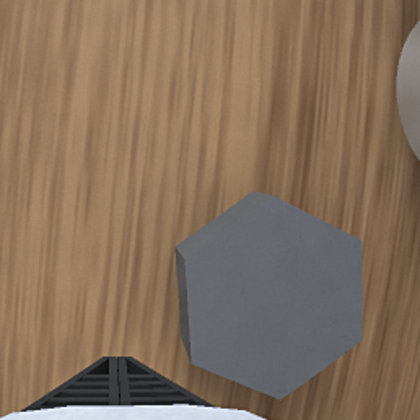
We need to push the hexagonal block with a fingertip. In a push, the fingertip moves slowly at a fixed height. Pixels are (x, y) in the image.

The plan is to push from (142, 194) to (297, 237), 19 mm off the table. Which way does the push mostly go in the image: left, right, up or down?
right

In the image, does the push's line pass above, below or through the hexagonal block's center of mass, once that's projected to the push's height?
Above it

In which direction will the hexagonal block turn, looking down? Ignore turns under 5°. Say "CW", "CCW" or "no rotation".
CW
